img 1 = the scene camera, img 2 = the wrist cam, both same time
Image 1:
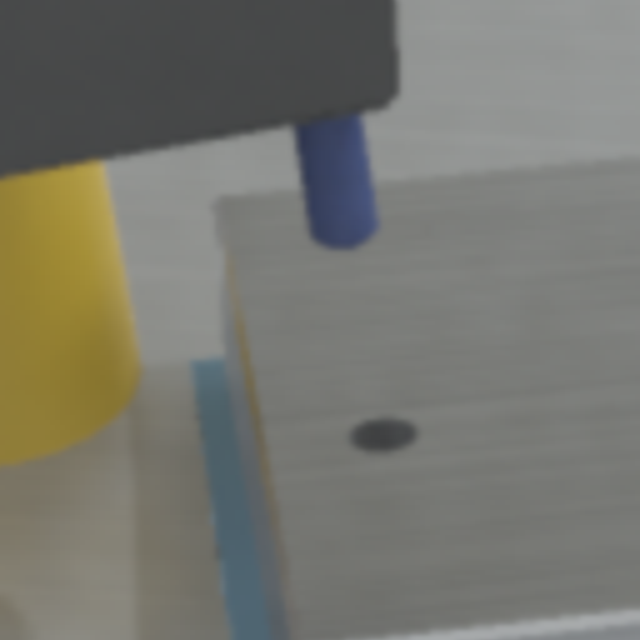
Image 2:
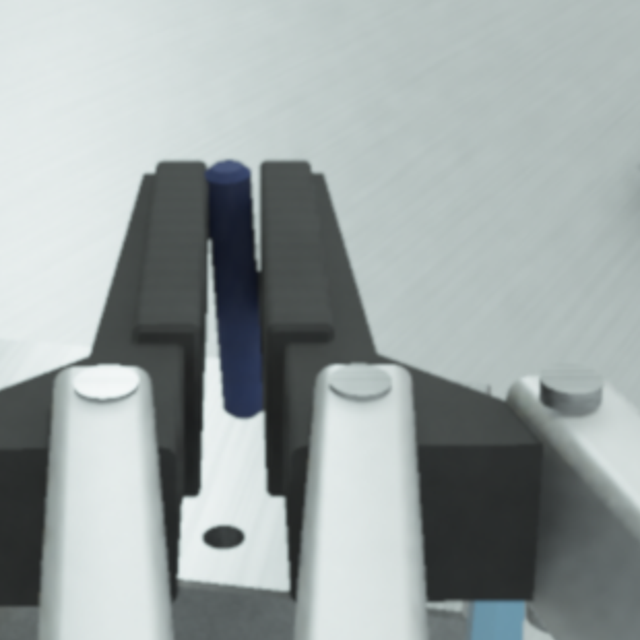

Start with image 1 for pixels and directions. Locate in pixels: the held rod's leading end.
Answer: [345, 240]
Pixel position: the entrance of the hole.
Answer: [383, 435]
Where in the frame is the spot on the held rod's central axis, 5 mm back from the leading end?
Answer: [335, 173]
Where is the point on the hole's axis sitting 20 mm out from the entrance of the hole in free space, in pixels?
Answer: [368, 179]
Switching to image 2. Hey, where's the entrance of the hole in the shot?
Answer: [223, 537]
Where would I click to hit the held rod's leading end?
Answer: [245, 411]
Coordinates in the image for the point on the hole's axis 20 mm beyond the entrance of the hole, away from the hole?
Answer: [223, 374]
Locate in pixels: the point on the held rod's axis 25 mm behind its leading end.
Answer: [229, 198]
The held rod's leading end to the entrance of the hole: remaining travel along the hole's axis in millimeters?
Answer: 16.9 mm
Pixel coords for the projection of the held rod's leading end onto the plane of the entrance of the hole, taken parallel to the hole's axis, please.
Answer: [244, 550]
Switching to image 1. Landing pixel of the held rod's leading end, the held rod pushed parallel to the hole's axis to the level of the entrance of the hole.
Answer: [359, 457]
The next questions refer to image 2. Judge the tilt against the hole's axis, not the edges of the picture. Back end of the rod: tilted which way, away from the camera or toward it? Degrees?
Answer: Toward the camera, 4°
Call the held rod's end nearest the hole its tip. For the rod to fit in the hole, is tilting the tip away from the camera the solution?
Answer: No
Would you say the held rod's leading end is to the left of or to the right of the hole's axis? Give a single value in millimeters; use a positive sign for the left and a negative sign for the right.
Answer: -2.3
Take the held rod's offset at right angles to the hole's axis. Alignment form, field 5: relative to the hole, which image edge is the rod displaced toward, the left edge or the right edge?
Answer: Right edge
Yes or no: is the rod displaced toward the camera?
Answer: Yes
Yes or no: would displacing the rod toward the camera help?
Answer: No
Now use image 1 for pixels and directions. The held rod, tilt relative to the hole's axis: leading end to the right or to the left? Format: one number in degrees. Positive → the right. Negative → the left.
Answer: +5
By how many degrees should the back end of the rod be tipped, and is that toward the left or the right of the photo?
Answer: 5°, toward the right.
